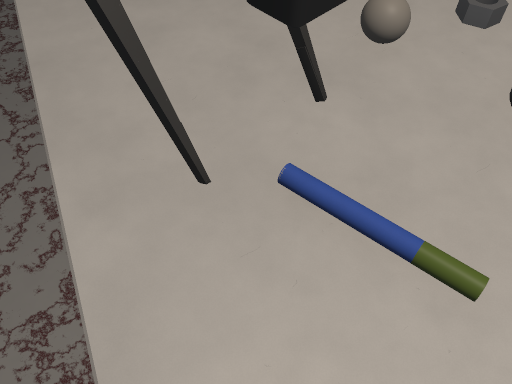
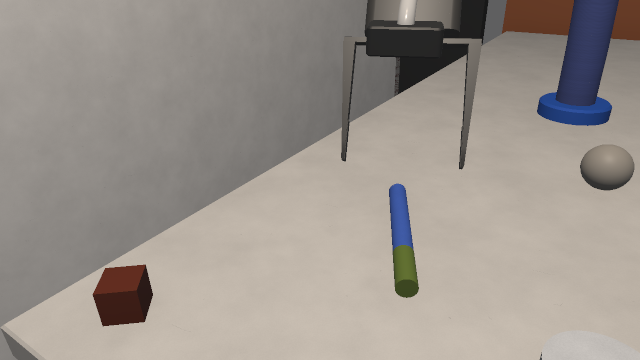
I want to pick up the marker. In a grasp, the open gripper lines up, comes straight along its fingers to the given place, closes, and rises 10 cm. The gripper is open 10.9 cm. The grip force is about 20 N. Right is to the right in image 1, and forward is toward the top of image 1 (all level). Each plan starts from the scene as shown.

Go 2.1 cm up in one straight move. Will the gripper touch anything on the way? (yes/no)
no

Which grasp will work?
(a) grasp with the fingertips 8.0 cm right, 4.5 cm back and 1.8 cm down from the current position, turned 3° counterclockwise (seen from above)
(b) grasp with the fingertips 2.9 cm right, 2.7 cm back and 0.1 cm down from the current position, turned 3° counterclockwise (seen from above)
(a)

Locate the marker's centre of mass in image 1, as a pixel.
[374, 226]
